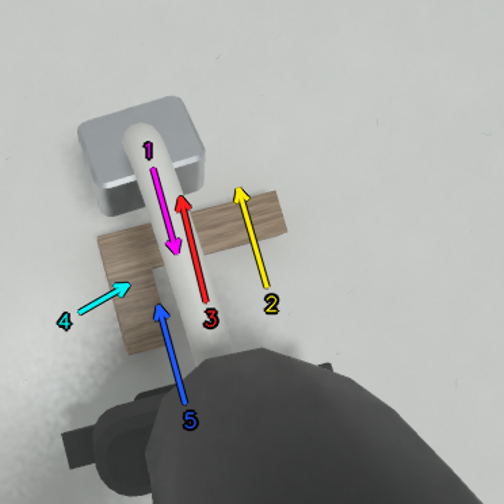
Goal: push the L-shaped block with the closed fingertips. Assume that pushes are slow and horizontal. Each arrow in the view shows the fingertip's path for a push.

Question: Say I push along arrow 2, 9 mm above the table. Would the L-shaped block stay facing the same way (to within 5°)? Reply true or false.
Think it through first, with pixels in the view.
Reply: The push goes from (266, 286) to (238, 189).
In the view, it goes mostly up.
The center of mass is at (174, 258).
The push's line passes right of the center of mass.
Pushing up, right of the center of mass, turns it counterclockwise.
Answer: false
